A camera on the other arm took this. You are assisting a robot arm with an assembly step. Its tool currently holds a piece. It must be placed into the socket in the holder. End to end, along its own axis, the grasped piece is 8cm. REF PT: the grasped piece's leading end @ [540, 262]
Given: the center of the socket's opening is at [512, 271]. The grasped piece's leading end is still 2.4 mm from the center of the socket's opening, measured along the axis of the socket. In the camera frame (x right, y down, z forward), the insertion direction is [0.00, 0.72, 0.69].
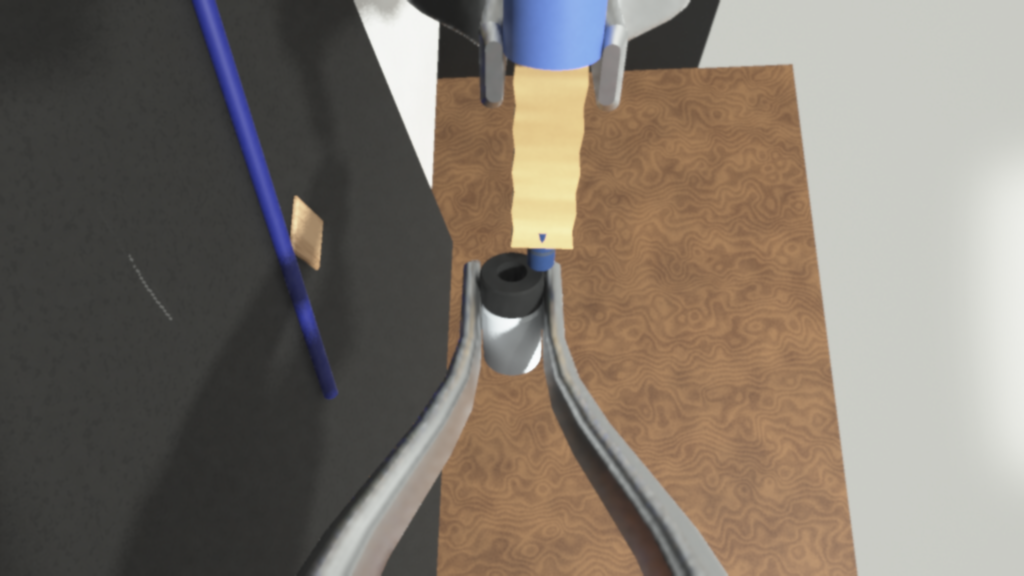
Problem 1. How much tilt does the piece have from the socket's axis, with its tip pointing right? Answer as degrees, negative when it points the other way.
-1
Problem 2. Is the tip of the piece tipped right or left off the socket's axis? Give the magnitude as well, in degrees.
Left, 1 degree
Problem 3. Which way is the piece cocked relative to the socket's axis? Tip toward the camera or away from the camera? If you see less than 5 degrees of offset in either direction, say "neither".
neither
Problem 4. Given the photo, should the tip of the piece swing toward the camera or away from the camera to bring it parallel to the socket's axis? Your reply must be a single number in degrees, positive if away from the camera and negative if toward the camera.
2
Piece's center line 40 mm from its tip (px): [552, 36]
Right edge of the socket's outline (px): [527, 272]
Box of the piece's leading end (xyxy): [526, 254, 554, 271]
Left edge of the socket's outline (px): [496, 271]
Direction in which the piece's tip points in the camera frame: [-0.01, 0.75, 0.66]
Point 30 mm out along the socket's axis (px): [512, 122]
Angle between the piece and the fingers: 90 degrees
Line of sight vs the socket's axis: 48 degrees
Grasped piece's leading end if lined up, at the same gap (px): [512, 261]
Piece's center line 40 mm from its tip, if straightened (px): [549, 40]
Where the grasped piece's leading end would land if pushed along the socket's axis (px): [540, 272]
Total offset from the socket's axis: 0.0051 m
